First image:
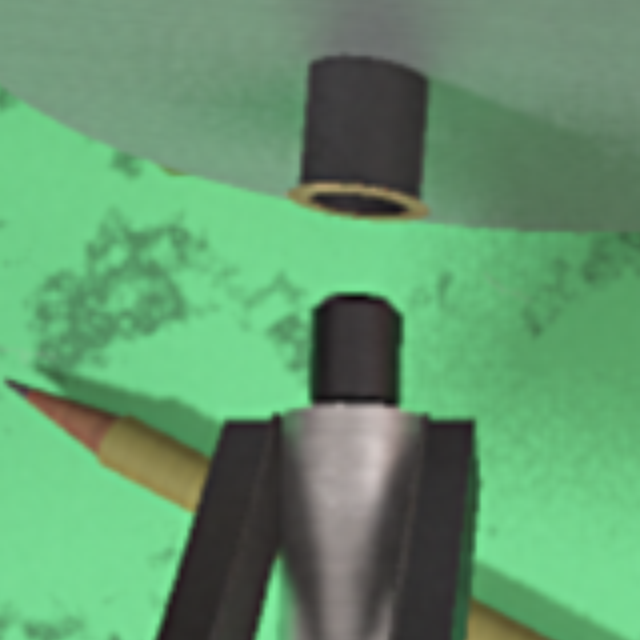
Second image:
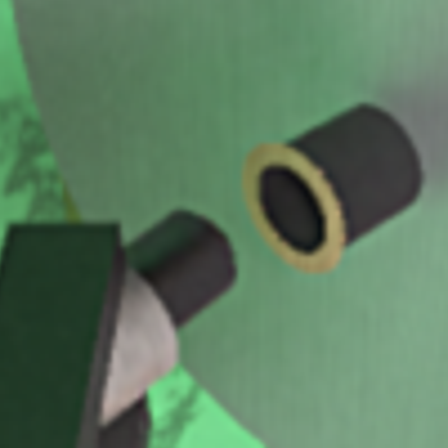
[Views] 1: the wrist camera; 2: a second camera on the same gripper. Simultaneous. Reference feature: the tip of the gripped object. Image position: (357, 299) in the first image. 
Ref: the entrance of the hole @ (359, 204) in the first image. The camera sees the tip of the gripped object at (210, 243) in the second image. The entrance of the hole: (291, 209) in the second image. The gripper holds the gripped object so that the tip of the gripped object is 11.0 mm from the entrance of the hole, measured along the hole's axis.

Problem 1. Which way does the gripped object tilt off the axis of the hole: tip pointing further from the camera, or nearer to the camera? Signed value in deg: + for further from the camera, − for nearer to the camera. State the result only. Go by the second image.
0.1

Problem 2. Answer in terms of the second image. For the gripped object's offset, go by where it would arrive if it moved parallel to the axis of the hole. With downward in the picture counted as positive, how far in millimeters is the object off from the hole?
-1 mm

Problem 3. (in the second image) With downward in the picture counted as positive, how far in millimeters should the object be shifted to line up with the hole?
+1 mm

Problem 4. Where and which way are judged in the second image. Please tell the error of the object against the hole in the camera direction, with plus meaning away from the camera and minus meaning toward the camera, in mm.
+1 mm

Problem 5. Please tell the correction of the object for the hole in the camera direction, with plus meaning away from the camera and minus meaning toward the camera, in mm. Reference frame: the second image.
-1 mm

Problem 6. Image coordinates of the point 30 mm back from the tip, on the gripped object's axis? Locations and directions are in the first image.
(352, 552)

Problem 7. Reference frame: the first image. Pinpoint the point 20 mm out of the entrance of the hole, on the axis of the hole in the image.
(346, 373)

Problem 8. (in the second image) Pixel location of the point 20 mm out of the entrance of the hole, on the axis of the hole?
(160, 285)

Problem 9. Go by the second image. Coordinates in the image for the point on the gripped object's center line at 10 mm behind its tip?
(147, 291)

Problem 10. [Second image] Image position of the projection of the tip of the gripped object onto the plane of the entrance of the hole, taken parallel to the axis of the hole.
(280, 203)

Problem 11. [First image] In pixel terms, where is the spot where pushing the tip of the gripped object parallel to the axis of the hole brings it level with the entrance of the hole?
(364, 208)

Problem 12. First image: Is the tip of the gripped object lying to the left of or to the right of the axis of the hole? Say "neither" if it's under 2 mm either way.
neither

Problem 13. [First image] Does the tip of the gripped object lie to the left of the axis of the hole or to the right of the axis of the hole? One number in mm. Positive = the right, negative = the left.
1

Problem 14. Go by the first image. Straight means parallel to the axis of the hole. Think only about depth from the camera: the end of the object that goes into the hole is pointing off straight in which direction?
Away from the camera

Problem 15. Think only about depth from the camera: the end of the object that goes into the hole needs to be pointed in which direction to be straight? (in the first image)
Toward the camera
